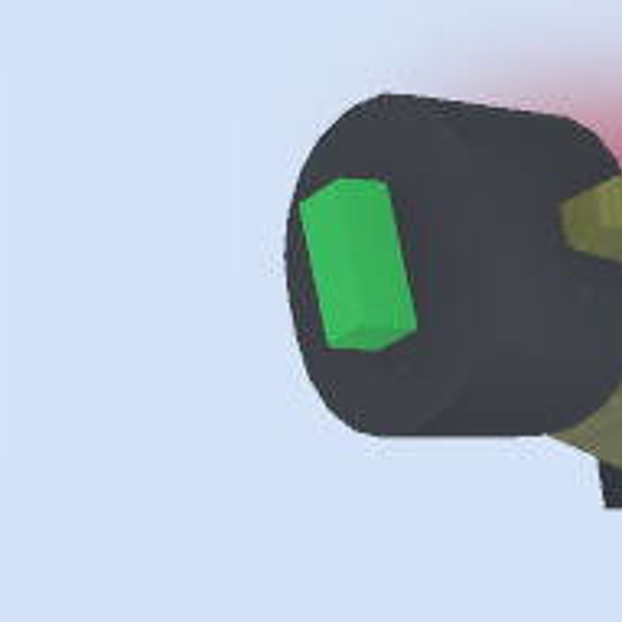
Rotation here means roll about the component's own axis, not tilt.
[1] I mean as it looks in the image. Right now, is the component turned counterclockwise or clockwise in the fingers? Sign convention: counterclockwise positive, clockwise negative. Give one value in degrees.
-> +2
